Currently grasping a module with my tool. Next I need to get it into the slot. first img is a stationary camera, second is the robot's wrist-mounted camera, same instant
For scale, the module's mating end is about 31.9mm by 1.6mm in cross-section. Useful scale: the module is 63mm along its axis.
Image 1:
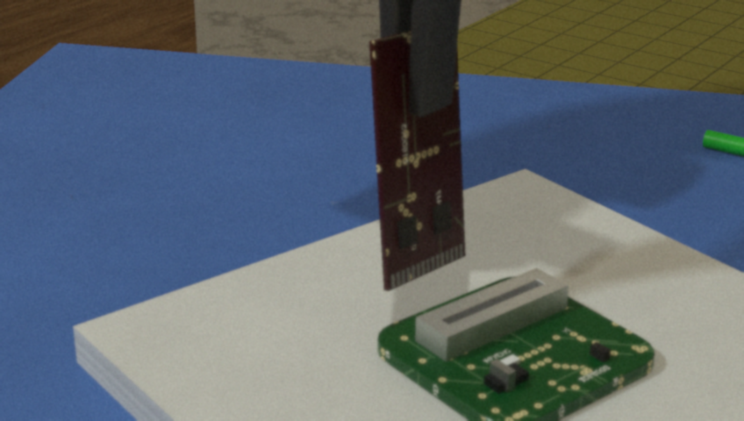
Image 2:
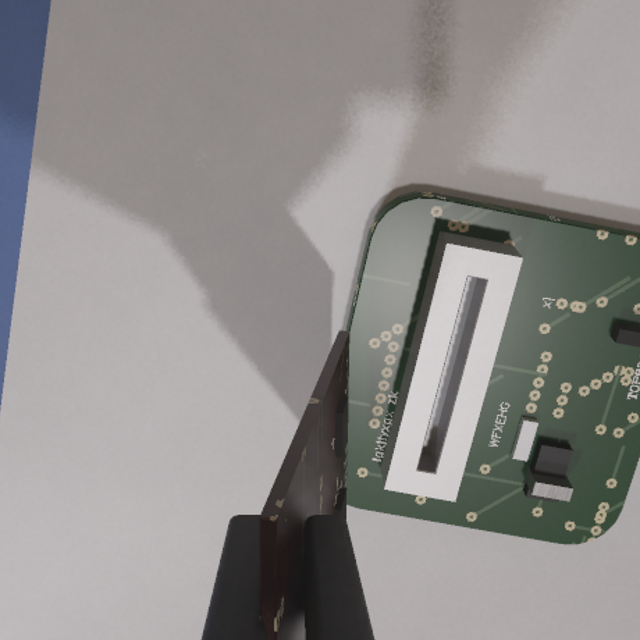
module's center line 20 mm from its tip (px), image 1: (422, 199)
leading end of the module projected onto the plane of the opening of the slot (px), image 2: (341, 417)
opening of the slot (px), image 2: (451, 377)

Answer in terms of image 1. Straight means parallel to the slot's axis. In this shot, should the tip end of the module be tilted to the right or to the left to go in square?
It should be tilted to the left.

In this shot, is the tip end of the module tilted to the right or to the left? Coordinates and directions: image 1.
It's tilted to the right.
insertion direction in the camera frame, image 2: [0.00, -0.29, 0.96]
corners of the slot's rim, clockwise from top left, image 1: (441, 319), (536, 279), (544, 283), (448, 323)

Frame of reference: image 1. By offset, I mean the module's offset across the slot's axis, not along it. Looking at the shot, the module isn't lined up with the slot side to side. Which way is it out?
Left

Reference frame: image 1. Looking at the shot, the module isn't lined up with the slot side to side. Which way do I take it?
Right
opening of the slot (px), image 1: (494, 300)
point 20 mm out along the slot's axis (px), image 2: (474, 436)
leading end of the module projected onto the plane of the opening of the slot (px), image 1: (425, 288)
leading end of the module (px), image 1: (426, 273)

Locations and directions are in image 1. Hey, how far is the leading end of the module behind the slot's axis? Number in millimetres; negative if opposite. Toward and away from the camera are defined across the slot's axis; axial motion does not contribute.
+4.6

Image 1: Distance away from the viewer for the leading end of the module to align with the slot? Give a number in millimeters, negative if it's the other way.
-4.6

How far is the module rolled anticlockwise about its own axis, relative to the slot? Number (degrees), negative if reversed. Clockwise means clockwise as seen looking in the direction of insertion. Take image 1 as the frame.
+11
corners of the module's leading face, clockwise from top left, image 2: (339, 330), (349, 330), (345, 527), (335, 526)

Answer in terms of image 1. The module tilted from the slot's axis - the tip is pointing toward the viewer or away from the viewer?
toward

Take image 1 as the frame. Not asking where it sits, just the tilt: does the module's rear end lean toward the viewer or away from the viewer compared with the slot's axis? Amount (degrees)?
10° away
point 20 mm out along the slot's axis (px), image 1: (498, 231)
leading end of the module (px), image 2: (342, 430)
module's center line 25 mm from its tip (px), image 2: (321, 501)
